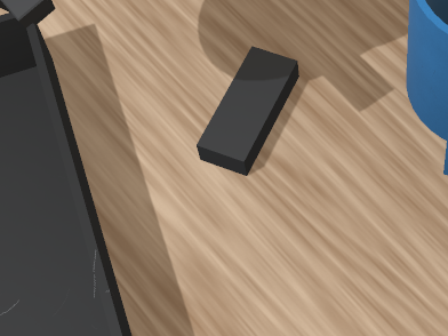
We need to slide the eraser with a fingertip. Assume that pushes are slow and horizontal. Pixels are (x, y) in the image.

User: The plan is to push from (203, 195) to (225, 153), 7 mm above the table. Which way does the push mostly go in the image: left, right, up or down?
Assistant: up

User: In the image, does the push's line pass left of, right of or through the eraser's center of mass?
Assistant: Through it

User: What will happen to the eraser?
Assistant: It slides along with almost no turn.
